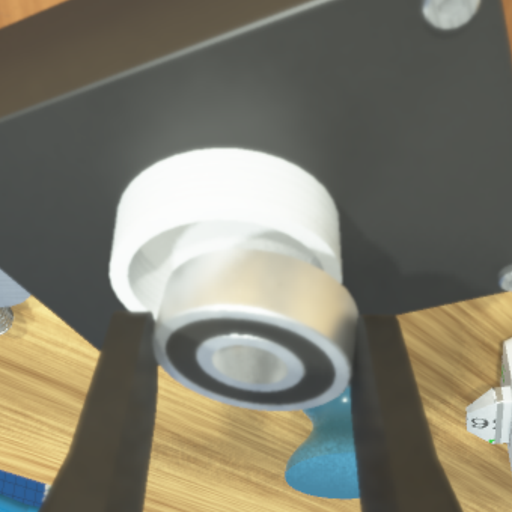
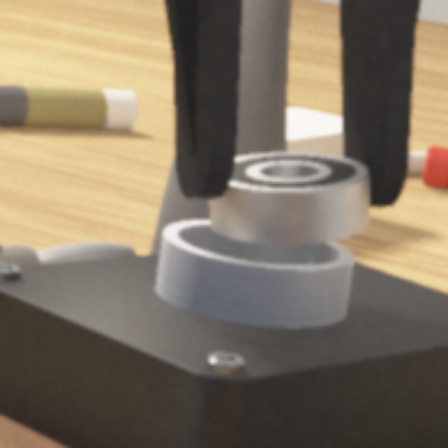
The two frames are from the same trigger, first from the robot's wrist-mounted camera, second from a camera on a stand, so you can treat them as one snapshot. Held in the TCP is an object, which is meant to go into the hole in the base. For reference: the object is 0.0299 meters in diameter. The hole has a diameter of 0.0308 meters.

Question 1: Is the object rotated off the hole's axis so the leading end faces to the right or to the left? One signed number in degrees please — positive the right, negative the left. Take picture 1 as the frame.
9

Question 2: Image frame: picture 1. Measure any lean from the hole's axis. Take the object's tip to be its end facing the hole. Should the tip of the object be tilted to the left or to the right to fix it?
The tip should be tilted to the left.

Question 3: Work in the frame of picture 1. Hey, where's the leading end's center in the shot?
[260, 310]

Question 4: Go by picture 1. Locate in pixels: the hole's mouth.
[226, 283]

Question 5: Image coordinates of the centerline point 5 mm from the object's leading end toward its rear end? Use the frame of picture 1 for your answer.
[255, 337]

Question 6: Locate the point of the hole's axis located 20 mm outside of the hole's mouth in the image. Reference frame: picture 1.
[221, 398]

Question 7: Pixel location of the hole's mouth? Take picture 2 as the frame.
[258, 243]

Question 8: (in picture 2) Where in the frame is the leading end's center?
[289, 222]

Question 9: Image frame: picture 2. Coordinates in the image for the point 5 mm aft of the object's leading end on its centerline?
[289, 196]

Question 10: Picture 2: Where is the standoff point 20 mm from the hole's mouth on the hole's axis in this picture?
[273, 139]

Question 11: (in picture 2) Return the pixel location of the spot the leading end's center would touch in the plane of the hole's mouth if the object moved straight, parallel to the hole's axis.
[286, 245]

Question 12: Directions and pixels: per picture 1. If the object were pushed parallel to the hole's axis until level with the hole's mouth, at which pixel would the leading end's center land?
[260, 285]

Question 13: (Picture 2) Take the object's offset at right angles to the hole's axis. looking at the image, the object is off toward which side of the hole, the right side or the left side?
the right side

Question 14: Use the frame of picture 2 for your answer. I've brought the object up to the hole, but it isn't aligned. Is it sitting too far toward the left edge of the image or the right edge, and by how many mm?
The right edge, 5.1 mm
